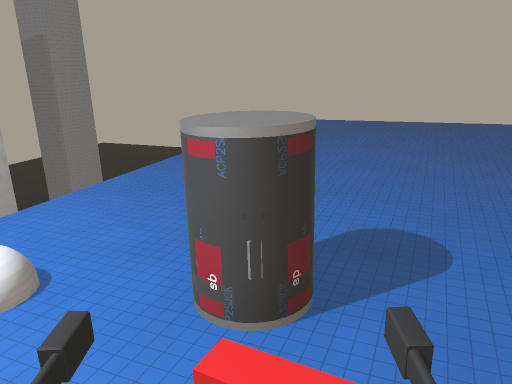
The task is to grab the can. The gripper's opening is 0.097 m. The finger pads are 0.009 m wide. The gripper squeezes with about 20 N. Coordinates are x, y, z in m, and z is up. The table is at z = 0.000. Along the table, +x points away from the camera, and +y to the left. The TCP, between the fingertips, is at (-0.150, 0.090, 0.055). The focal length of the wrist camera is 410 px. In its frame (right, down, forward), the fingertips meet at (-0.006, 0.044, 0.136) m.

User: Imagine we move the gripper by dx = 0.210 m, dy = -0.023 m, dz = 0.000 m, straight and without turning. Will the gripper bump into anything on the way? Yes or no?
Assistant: Yes
